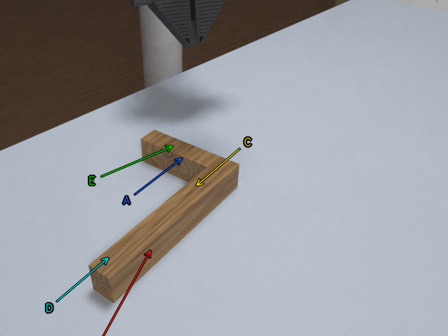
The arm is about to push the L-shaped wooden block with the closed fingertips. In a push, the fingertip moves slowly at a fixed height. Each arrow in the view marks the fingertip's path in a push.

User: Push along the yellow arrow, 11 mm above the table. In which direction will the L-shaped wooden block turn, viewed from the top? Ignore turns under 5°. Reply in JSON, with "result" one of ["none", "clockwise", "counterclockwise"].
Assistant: {"result": "none"}
